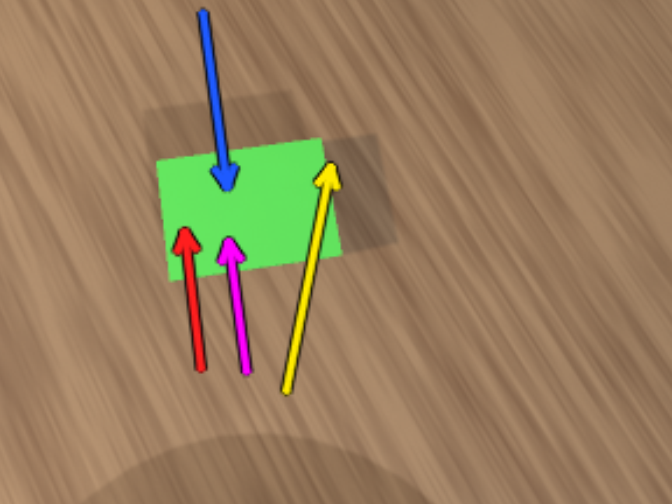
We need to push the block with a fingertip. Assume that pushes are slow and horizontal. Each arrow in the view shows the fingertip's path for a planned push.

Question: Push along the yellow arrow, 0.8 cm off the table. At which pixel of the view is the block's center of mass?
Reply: (247, 210)

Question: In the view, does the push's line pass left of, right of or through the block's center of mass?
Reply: Right of it

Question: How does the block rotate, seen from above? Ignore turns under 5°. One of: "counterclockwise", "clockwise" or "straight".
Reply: counterclockwise
